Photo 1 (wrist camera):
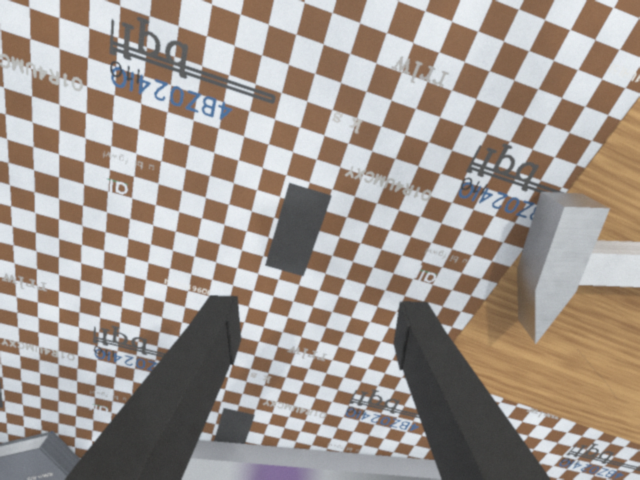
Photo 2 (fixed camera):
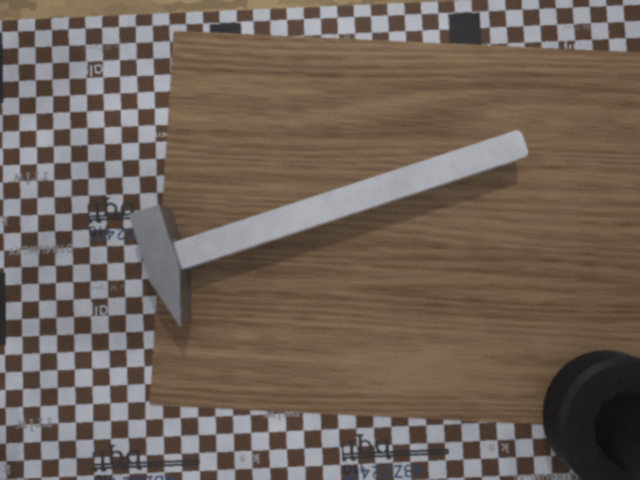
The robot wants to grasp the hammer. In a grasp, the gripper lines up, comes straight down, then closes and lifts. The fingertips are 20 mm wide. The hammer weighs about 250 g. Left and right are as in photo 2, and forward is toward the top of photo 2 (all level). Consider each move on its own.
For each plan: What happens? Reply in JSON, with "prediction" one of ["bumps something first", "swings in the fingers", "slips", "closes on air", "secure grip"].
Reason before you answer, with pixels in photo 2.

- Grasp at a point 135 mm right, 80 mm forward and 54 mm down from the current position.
Open fingertips: (152, 206) and (236, 178)
Their height above the table: 13 mm
Way in: a finger hits the hammer at (148, 208).
Answer: {"prediction": "bumps something first"}

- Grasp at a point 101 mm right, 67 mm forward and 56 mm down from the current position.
Open fingertips: (103, 226) and (186, 198)
Their height above the table: 12 mm
Way in: clear.
The fingers overlap it by 9 mm from their tips.
Width at the pads: 20 mm
Once gripped, the pads press on it head-on.
Weight: about 250 g
Center of mass: (196, 246), 37 mm horizontally from the middle of where it's gripped
The pads can hold that.
Answer: {"prediction": "secure grip"}

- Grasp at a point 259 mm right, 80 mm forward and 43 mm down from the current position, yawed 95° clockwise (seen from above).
Open fingertips: (370, 145) and (392, 233)
Their height above the table: 24 mm
Way in: clear.
Between the pads: nothing. They close 9 mm short of it.
Answer: {"prediction": "closes on air"}
